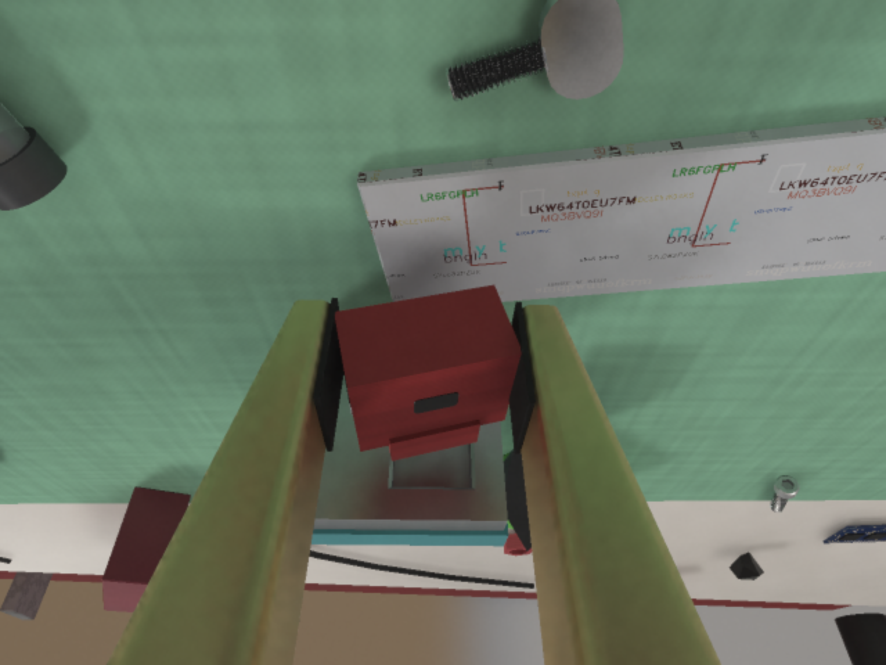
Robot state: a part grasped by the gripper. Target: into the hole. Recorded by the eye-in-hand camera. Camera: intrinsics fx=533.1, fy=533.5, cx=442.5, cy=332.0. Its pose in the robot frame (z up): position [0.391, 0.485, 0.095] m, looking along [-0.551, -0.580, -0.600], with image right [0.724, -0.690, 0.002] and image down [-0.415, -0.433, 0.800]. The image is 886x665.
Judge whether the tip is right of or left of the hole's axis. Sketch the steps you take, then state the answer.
Tip at (424, 415), hole at (432, 448)
Gap along the axis ≈ 17.1 mm
Pushed straight in, it lands at (424, 448)
Its miss has a component of 8.3 px left
Scale that way ≈ 4.06 px/mm
Offset = 8.3 / 4.06 = 2.0 mm
So: left
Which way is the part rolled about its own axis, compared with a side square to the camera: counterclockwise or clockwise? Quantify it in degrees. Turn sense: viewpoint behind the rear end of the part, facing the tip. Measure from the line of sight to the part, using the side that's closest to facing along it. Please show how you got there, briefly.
Across its tip, its midline runs from (385, 423) to (462, 407)
Square to the camera, that would run from (385, 414) to (464, 416)
So it's rolled about 14° counterclockwise
So: counterclockwise, 14°
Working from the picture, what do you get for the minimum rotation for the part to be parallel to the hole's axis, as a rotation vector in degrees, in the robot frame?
[0, 0, 0]
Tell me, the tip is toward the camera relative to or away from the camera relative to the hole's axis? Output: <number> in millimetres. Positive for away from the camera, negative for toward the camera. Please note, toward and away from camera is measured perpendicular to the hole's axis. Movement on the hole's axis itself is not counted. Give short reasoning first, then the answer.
Tip at (424, 415), hole at (432, 448)
Gap along the axis ≈ 17.1 mm
Pushed straight in, it lands at (424, 448)
Its miss has a component of 0.3 px toward the camera
Scale that way ≈ 3.78 px/mm
Offset = 0.3 / 3.78 = 0.1 mm
So: -0.1
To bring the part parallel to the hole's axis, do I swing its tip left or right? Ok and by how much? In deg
0°
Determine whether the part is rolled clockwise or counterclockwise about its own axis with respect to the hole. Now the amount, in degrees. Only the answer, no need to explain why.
counterclockwise, 14°
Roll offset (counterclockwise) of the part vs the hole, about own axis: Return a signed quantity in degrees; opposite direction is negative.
14
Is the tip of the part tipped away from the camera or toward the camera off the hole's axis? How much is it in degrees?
0°
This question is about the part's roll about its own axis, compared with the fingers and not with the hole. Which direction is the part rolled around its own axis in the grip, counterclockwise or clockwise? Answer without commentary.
counterclockwise
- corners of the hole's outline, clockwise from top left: (395, 413), (469, 414), (472, 486), (391, 485)
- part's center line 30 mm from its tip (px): (426, 333)
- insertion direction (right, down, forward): [-0.04, 0.60, 0.80]
